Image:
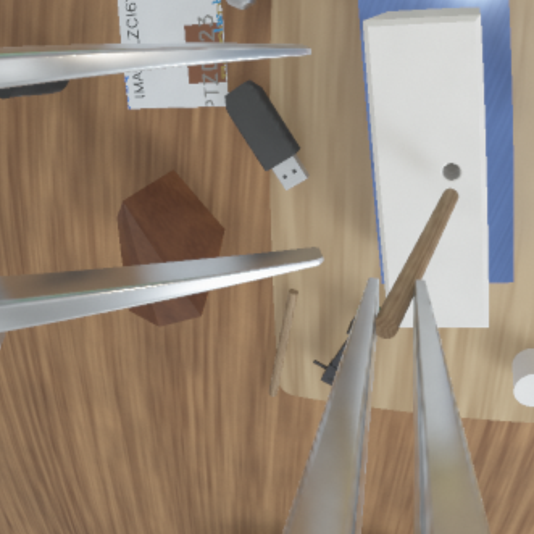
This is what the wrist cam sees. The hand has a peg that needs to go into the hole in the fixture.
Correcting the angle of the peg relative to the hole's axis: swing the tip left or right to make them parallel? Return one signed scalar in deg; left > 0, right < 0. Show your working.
Tip at [450, 196]
50 mm back along its center line: [409, 279]
If it were straight, that would be at [439, 280]
The difference has a component of 30.4 px left
At about 4.82 px/mm, that's 30.4 / 4.82 = 6.3 mm
Its back end leans asin(6.3 / 50) = 7° that way, so its tip points right
So: 7
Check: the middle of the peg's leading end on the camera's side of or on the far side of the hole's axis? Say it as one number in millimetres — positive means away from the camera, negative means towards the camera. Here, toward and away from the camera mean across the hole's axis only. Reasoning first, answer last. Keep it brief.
Tip at [450, 196], hole at [451, 172]
Gap along the axis ≈ 6.2 mm
Pushed straight in, it lands at [451, 188]
Its miss has a component of 16.3 px away from the camera
Scale that way ≈ 3.23 px/mm
Offset = 16.3 / 3.23 = 5.0 mm
So: 5.0
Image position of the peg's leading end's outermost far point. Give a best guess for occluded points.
[449, 203]
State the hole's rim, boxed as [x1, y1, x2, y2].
[442, 163, 460, 180]
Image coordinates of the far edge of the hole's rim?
[450, 180]
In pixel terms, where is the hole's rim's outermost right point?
[460, 173]
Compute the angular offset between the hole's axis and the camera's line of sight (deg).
18
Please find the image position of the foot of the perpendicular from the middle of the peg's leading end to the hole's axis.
[450, 179]
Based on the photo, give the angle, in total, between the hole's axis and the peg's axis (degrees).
7
